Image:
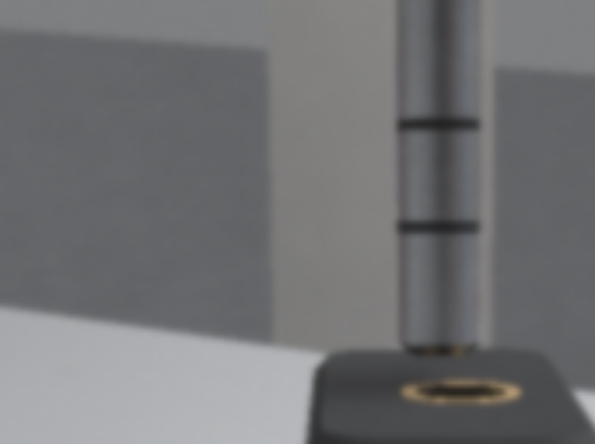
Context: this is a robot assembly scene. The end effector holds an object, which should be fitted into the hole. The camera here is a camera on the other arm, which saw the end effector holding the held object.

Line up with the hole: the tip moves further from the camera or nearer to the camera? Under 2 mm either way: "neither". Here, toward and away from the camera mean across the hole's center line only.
nearer
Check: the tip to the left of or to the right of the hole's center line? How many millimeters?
left, 1.6 mm
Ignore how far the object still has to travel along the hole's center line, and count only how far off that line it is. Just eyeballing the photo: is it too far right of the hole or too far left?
It's too far left.
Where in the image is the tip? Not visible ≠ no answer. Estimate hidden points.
(439, 353)
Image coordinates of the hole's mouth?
(461, 392)
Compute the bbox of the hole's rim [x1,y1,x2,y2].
[414, 384, 507, 400]
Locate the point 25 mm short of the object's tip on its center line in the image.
(438, 18)
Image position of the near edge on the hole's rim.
(461, 400)
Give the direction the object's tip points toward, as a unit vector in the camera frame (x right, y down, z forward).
[0.00, 1.00, 0.00]
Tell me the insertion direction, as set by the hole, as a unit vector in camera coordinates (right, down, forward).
[0.00, 1.00, 0.06]
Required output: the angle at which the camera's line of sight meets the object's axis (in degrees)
85°
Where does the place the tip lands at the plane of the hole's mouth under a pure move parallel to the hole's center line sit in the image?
(439, 381)
